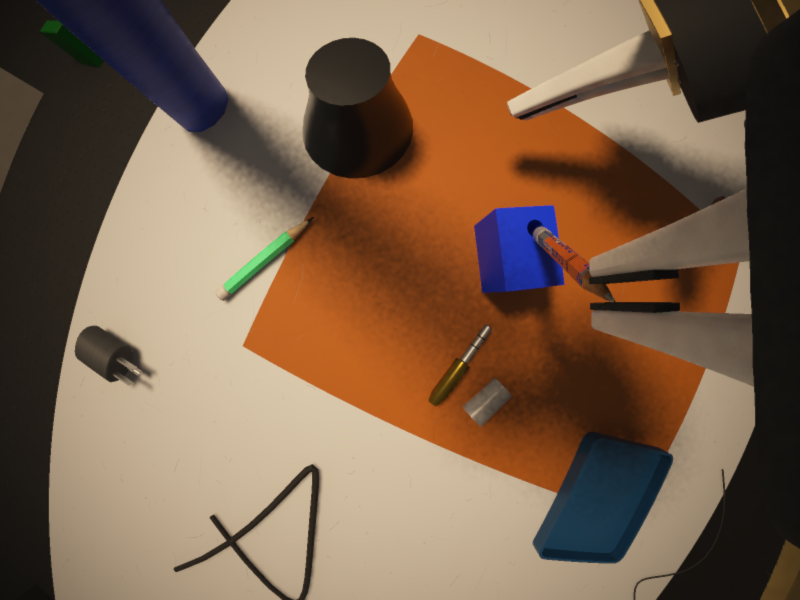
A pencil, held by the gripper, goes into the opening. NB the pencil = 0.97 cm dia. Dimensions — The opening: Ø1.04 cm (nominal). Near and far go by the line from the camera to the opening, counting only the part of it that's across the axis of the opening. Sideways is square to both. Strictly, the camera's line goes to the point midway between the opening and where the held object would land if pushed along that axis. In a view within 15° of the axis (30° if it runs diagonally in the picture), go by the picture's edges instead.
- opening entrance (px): (535, 228)
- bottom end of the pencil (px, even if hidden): (540, 234)
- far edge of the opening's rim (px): (543, 225)
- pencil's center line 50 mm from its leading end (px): (570, 260)
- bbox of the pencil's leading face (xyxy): [534, 228, 547, 241]
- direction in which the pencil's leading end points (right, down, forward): [0.08, -0.38, 0.92]
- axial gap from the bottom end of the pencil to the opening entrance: 3.2 mm
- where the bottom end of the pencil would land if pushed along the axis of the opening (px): (538, 235)
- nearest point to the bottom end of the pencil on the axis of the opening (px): (537, 227)
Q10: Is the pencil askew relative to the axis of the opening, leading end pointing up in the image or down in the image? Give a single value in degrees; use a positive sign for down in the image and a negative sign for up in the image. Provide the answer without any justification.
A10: -18
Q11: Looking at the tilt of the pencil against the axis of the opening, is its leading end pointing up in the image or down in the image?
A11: up
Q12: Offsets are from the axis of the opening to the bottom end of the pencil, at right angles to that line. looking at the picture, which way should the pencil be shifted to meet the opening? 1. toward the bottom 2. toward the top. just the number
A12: 2
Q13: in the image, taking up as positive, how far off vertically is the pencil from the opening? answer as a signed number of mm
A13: -4.3 mm
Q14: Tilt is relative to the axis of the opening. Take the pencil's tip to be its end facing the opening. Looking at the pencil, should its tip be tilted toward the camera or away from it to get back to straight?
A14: toward
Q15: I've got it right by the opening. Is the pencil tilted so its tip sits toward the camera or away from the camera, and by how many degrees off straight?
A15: Tip away from the camera, 15°
